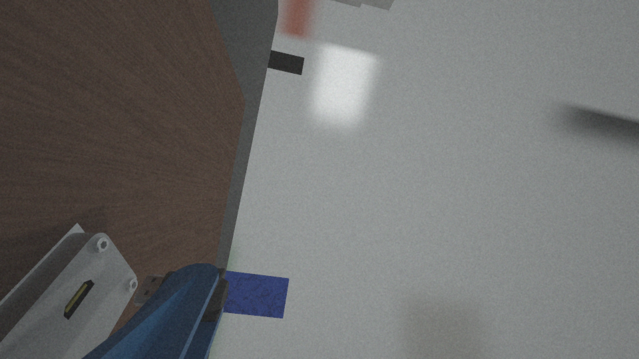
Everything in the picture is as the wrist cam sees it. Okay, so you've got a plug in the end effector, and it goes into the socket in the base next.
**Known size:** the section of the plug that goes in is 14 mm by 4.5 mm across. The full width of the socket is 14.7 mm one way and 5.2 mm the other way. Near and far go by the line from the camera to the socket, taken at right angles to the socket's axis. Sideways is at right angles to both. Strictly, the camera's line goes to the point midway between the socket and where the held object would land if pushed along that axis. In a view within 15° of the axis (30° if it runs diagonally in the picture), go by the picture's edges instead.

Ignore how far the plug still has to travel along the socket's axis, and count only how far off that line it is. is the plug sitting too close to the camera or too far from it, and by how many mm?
too far from the camera, 17 mm
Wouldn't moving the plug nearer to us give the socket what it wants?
Yes
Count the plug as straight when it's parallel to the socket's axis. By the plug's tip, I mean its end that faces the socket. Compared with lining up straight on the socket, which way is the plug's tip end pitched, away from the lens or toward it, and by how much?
Toward the lens, 4.3°
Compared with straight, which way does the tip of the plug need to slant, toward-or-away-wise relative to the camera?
Away from the camera
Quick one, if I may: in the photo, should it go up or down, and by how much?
Down, 4 mm
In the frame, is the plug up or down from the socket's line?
It's up from the line in the frame.
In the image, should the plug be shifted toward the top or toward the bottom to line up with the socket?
Toward the bottom
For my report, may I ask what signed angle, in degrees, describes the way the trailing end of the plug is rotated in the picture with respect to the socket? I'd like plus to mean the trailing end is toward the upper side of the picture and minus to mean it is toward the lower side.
-4.1°
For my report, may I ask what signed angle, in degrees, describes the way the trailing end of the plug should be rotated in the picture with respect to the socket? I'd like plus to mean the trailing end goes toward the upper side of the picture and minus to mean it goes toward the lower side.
+4.1°
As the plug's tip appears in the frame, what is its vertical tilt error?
Tip tilted up
